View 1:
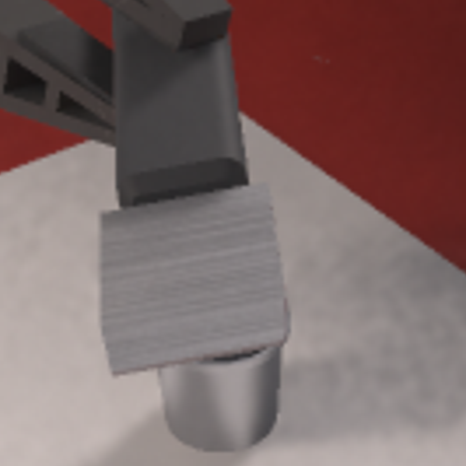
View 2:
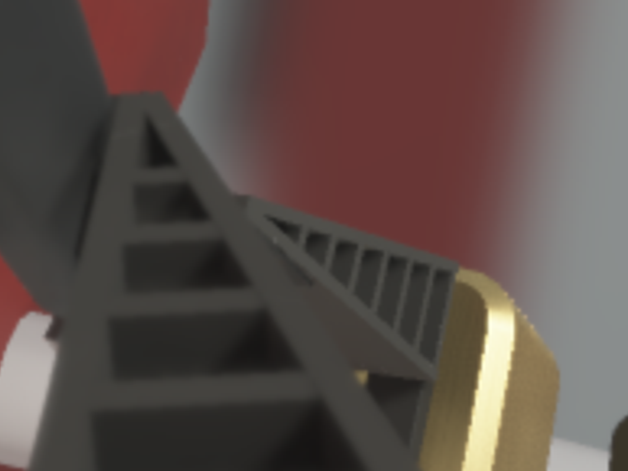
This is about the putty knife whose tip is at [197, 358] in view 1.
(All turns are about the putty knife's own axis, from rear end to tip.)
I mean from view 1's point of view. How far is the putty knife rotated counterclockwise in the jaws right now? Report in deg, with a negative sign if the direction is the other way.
24.3

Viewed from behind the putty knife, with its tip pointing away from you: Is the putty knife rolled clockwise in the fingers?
yes

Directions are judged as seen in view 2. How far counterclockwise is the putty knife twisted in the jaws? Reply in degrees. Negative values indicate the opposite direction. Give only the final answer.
-24.3

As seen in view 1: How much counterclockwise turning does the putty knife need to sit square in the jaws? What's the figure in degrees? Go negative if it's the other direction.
-24.3

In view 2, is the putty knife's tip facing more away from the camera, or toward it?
away
